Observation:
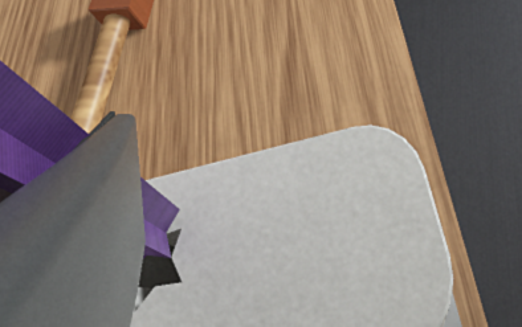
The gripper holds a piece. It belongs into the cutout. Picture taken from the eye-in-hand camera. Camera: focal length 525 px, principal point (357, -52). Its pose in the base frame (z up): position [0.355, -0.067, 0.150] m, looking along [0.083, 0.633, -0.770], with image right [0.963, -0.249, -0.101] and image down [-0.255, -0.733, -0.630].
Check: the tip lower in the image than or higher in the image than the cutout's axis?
Higher

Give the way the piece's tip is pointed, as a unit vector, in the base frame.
[-0.11, 0.07, -0.99]

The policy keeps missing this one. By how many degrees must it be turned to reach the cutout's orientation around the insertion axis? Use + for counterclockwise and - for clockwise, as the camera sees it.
13°

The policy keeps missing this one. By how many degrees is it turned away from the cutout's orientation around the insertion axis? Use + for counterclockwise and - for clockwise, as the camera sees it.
-13°

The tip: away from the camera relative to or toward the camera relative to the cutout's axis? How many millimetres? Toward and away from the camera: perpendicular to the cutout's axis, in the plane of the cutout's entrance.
1.6 mm away

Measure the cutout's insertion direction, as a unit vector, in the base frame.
[0.00, 0.00, -1.00]

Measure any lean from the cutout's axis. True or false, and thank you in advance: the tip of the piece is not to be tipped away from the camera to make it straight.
True

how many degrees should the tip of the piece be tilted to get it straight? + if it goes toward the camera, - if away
+7°

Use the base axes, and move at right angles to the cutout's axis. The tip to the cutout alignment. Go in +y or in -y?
-y

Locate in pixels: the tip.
(146, 233)

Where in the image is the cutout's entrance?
(148, 263)

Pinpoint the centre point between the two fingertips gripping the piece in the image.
(75, 178)

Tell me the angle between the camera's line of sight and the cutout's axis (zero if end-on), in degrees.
26

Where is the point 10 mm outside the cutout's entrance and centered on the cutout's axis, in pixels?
(120, 251)

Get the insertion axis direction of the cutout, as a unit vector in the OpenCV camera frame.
[0.10, 0.63, 0.77]

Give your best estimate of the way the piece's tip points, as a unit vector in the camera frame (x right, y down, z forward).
[-0.02, 0.60, 0.80]

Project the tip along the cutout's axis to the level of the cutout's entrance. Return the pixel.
(152, 236)

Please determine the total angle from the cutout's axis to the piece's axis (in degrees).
7
